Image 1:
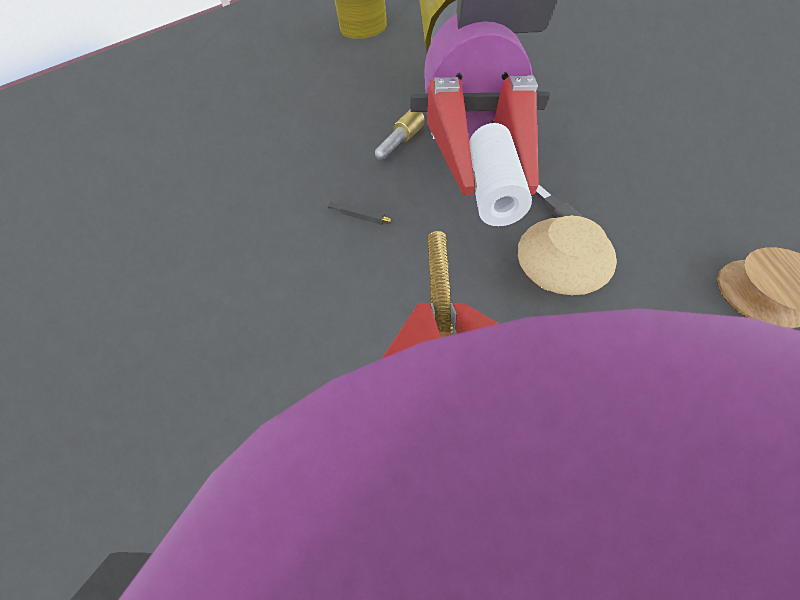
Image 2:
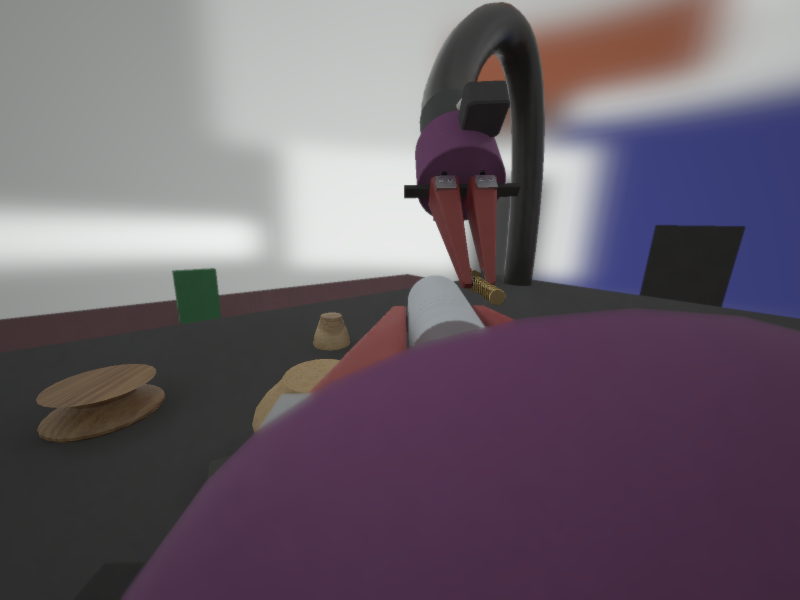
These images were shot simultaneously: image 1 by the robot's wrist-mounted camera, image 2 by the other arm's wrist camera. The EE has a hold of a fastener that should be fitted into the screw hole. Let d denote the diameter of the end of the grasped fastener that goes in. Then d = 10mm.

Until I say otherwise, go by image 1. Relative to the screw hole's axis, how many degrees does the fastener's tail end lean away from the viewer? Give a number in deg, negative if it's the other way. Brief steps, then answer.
If it were straight, the fastener would be seen about 45° from end-on
It's seen about 50° from end-on
Its tail end leans 50 - 45 = 5° away from the viewer, so its tip points toward the viewer
=> 5
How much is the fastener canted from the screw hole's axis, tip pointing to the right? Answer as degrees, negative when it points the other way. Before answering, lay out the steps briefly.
Tip at [437, 236]
50 mm back along its center line: [441, 321]
If it were straight, that would be at [441, 317]
The difference has a component of 1.6 px to the left
At about 2.21 px/mm, that's 1.6 / 2.21 = 0.7 mm
Its tail end leans asin(0.7 / 50) = 1° that way, so its tip points to the right
=> 1
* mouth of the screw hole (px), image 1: [504, 207]
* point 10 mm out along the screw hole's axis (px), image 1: [507, 219]
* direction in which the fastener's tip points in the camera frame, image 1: [0.02, -0.88, 0.48]
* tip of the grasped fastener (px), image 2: [497, 297]
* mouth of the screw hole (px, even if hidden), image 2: [434, 301]
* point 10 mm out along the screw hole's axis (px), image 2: [433, 296]
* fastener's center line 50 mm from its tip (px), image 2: [476, 283]
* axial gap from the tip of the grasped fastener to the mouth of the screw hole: 19.1 mm
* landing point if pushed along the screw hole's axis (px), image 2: [508, 308]
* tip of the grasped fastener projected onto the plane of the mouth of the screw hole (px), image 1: [435, 212]
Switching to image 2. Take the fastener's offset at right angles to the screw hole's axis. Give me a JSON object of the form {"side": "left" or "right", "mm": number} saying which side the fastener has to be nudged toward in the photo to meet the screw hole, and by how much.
{"side": "left", "mm": 38.2}
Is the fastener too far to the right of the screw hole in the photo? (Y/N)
Y
